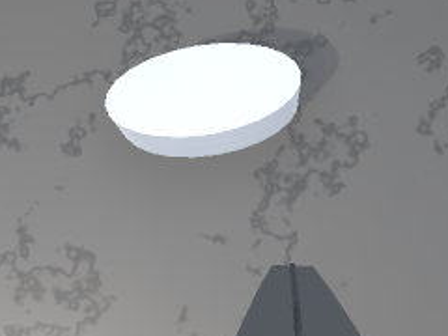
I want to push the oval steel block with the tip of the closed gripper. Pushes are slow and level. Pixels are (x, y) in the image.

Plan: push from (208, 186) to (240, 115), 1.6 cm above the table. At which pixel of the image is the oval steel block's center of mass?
(207, 102)

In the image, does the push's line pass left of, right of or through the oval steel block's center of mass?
Right of it

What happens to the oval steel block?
It slides, and turns counterclockwise by about 25° (seen from above).
